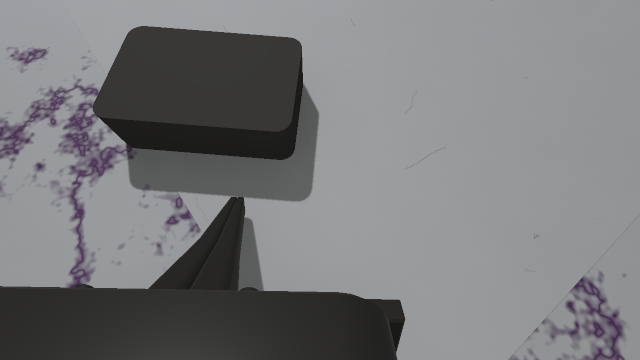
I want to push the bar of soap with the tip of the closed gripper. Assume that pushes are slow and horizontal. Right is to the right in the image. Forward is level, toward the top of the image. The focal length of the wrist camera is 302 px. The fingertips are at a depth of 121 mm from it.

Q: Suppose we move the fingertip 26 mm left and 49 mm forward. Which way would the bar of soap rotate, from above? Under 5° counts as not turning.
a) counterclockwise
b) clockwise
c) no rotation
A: b
